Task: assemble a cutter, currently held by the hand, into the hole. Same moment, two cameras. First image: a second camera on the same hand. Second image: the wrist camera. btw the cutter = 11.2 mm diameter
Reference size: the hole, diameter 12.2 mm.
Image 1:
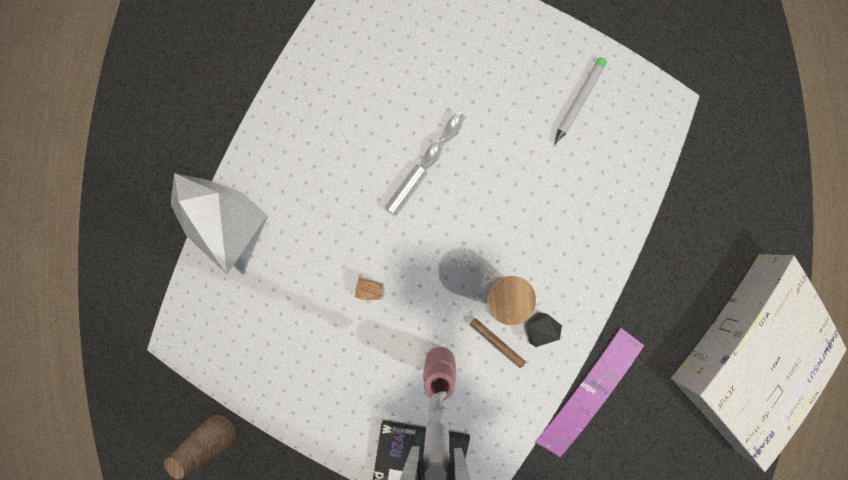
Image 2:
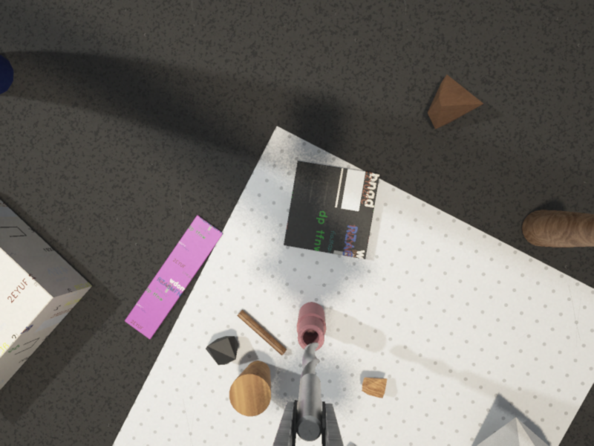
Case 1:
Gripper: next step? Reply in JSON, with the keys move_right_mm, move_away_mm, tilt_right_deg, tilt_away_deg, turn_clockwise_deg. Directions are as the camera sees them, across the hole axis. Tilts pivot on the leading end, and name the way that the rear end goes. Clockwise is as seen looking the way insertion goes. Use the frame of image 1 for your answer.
{"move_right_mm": 0.4, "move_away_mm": 0.1, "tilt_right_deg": 0, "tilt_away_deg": 0, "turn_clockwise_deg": 0}
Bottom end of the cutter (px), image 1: [438, 396]
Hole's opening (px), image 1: [439, 387]
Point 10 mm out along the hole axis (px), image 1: [439, 392]
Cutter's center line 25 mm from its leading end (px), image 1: [437, 411]
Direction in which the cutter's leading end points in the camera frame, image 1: [0.05, 0.00, 1.00]
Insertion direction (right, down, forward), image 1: [0.05, -0.01, 1.00]
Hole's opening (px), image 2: [311, 338]
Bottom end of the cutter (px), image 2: [311, 347]
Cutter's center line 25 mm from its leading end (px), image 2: [310, 361]
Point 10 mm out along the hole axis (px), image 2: [310, 343]
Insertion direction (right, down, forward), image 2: [0.05, -0.01, 1.00]
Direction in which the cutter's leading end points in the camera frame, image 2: [0.05, -0.02, 1.00]
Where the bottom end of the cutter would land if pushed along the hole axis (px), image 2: [311, 338]
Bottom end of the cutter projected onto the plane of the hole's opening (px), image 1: [438, 387]
